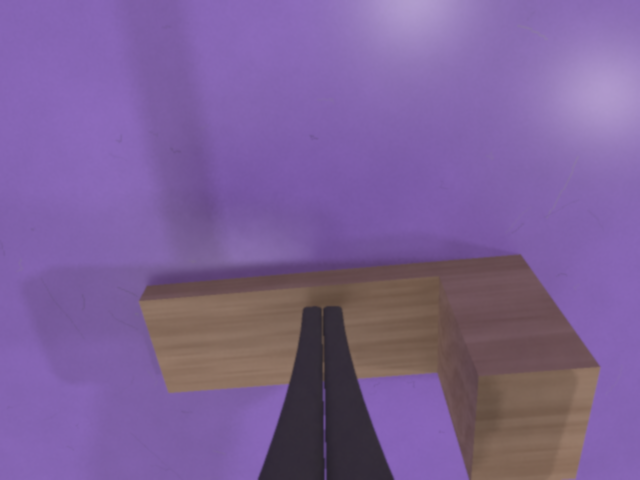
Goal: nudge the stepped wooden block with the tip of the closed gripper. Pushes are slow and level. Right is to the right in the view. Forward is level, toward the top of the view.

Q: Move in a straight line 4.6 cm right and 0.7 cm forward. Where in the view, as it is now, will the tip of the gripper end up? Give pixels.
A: [471, 296]

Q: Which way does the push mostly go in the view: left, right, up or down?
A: right

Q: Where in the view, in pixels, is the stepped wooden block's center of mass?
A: [417, 348]

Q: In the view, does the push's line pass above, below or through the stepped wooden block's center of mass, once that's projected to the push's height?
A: Above it

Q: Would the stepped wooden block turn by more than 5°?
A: Yes
